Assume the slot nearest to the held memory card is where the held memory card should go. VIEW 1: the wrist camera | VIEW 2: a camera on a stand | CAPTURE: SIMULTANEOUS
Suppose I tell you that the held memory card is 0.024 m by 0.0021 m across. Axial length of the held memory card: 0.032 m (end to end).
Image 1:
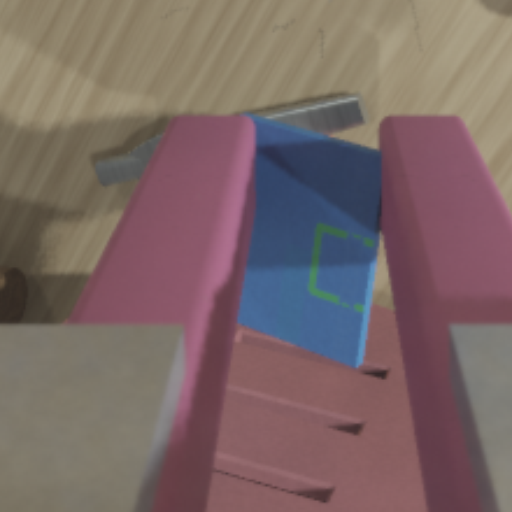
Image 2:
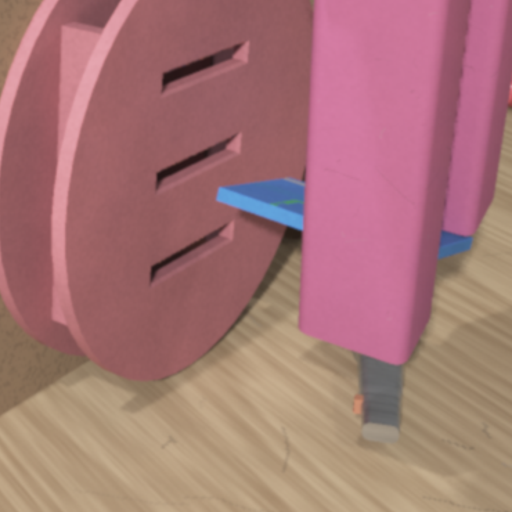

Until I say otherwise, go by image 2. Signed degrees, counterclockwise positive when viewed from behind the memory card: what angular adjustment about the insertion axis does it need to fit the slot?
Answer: +13

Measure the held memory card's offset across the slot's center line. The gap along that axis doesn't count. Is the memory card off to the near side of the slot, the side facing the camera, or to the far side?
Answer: far

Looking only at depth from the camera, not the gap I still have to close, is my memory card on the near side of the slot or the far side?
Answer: It's on the far side.

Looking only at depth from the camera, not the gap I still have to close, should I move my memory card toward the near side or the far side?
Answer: Toward the near side.

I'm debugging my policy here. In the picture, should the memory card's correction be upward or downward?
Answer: Upward

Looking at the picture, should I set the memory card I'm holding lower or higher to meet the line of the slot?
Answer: higher

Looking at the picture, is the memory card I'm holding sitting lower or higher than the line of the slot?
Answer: lower

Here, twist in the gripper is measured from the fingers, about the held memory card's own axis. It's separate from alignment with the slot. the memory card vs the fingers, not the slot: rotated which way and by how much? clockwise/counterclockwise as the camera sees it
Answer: clockwise, 29°

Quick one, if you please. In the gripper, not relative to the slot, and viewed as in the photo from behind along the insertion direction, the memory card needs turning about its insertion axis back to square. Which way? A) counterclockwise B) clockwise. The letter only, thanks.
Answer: A

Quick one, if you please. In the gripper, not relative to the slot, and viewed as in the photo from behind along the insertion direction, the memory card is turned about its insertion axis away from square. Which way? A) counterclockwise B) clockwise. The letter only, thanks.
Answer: B

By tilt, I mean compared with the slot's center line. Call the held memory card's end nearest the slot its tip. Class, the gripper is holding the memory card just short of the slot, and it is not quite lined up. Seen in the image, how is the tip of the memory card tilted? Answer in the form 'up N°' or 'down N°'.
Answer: up 3°
